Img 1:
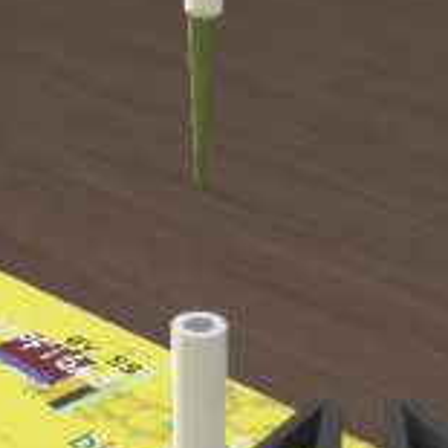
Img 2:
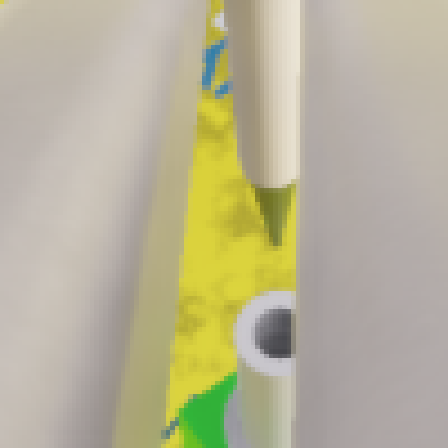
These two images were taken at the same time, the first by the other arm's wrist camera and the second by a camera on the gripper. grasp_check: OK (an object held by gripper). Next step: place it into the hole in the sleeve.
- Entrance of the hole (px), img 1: (199, 324)
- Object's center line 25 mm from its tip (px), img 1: (203, 37)
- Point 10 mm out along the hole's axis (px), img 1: (199, 273)
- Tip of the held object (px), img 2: (276, 243)
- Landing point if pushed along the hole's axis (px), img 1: (199, 324)
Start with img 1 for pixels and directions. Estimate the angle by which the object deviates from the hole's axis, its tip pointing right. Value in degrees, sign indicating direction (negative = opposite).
-1
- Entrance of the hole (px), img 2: (279, 333)
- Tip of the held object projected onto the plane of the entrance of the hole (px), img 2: (279, 332)
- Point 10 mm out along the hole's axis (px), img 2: (278, 299)
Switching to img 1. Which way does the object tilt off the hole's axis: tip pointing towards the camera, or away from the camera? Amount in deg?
Towards, 8°
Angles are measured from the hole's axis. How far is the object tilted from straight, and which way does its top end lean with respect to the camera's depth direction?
8 degrees, top end away from the camera
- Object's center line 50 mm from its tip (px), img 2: (267, 79)
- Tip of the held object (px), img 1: (199, 192)
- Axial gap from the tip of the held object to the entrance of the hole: 25.0 mm
